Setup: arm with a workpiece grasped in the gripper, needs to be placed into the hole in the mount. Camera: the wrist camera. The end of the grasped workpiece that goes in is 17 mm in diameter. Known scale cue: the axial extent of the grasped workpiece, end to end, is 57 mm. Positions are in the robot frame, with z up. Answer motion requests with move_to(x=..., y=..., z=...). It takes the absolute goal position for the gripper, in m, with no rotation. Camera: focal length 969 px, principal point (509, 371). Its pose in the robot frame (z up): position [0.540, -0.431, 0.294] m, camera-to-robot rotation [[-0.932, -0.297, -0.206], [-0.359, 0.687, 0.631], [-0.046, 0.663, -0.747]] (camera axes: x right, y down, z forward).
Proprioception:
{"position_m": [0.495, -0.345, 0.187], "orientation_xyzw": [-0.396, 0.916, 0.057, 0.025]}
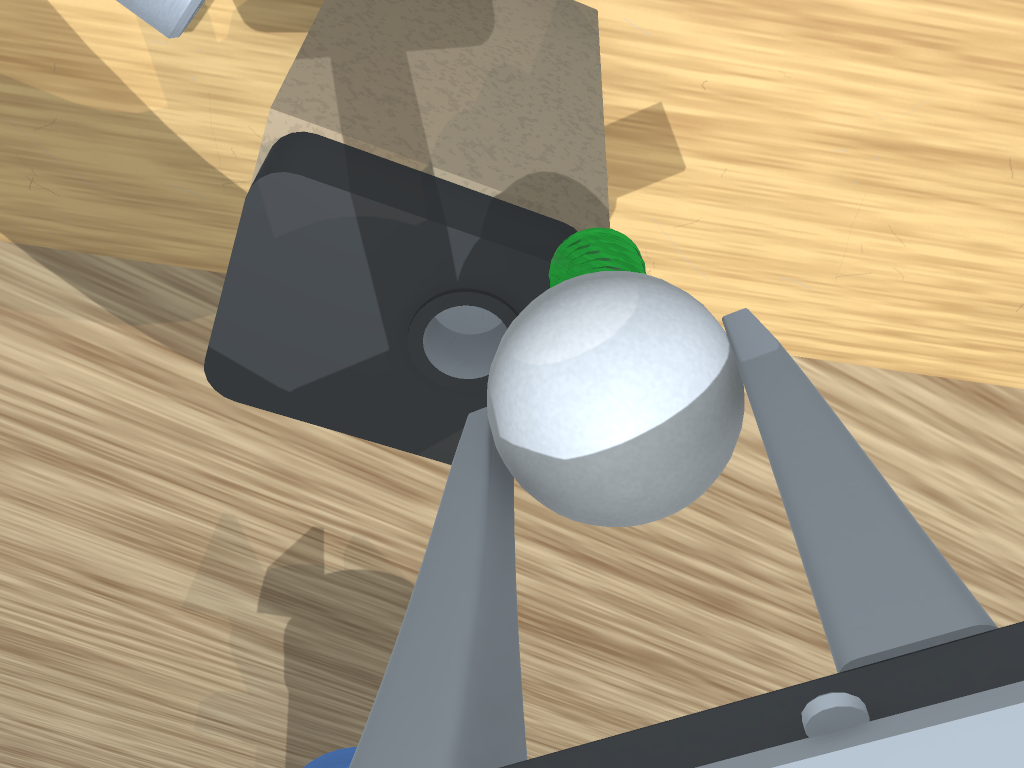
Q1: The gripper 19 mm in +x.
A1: move_to(x=0.514, y=-0.345, z=0.187)

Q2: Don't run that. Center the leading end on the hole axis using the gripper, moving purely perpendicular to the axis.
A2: move_to(x=0.509, y=-0.314, z=0.191)
